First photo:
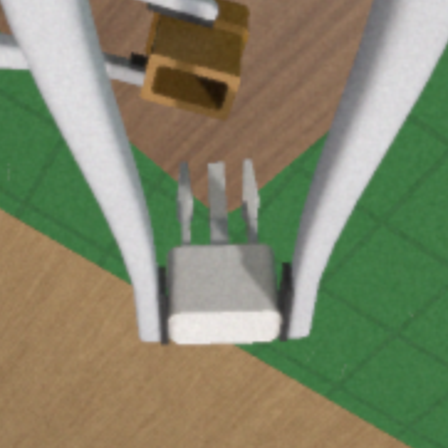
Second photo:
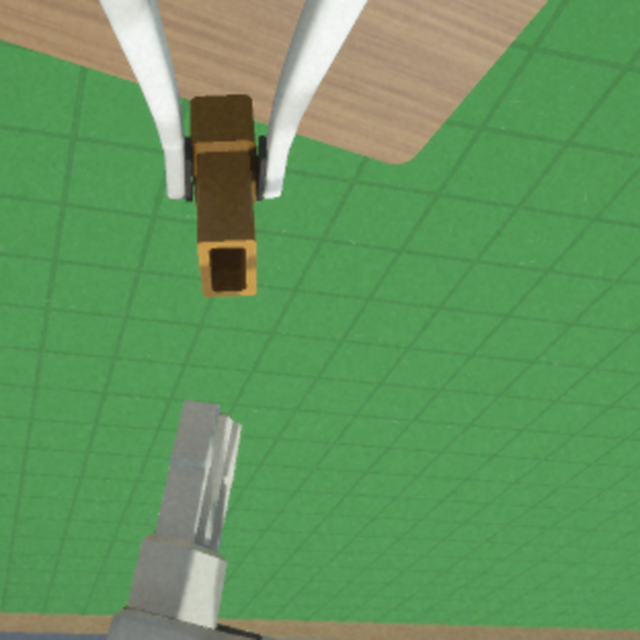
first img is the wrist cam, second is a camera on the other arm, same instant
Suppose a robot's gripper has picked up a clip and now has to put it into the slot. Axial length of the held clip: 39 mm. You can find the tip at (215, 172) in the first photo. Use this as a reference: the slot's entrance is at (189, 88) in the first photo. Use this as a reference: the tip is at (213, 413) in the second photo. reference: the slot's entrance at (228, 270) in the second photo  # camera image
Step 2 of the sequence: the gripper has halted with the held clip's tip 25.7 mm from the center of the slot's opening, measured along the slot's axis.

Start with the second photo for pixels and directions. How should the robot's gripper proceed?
Tilt the clip's tail end 13° right and 9° toward the camera, pivoting on its tip. Roll it 15° clockwise, as seen from its tail end. Shift the clip 4 mm right and 8 mm toward the camera. Then push it straight in.
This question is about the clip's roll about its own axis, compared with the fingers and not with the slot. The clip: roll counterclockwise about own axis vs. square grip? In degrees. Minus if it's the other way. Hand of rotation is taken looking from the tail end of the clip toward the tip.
0
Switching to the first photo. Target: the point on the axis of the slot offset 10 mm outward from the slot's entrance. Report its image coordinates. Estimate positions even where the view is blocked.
(186, 109)
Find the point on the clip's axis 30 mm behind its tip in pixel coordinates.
(222, 292)
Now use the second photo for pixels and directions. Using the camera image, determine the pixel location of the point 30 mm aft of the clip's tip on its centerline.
(176, 599)
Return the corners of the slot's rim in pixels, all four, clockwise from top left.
(208, 248), (245, 246), (246, 290), (212, 292)
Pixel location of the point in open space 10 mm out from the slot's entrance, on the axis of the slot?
(230, 315)
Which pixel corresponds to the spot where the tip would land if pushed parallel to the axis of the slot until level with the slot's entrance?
(211, 291)
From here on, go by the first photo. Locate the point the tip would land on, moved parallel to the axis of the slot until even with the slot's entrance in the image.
(220, 112)
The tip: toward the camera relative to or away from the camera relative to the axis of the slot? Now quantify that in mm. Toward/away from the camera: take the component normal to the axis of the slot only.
Away, 5 mm
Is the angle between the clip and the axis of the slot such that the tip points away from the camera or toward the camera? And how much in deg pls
Toward, 15°
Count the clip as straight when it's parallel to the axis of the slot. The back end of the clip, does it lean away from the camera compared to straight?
Yes
